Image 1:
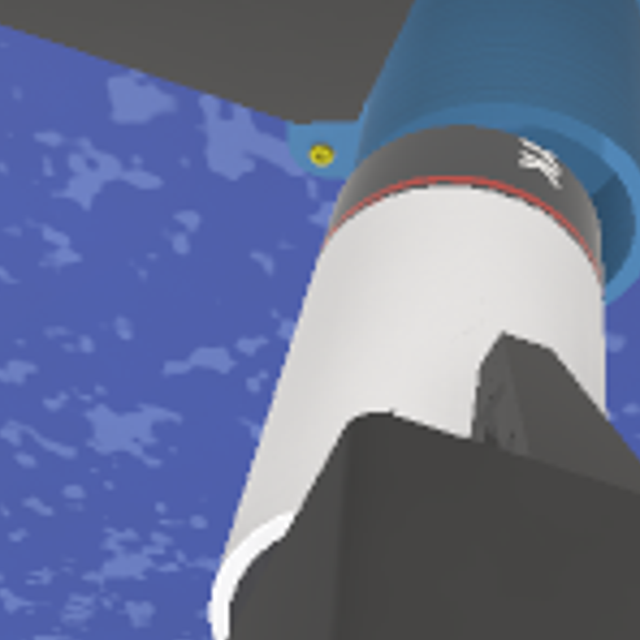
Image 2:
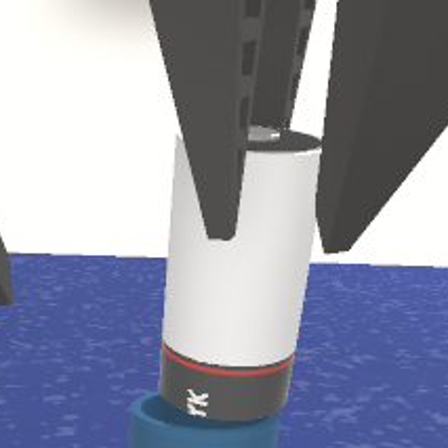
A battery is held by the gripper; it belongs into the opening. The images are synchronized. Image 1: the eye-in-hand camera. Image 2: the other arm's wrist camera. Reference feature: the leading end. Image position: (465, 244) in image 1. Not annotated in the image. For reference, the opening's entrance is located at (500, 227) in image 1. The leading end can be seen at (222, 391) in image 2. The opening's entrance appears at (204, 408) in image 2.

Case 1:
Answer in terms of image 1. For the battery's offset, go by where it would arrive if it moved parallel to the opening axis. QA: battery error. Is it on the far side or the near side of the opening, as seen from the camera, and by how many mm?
Near side, 1.6 mm

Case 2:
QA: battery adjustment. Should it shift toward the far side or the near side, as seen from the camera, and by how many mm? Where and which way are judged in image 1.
Far side, 1.6 mm

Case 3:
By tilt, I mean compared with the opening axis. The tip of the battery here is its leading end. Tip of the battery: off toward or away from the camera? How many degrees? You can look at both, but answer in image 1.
Away, 11°

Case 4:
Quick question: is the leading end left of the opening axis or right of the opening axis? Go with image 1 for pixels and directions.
Left
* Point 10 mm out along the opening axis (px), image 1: (495, 283)
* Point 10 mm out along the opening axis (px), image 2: (207, 371)
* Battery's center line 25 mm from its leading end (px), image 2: (233, 297)
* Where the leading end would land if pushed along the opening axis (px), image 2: (221, 411)
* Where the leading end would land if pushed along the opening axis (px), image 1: (468, 215)

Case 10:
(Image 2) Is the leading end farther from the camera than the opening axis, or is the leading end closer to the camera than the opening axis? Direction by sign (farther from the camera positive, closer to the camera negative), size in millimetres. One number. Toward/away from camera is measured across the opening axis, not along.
-1.1
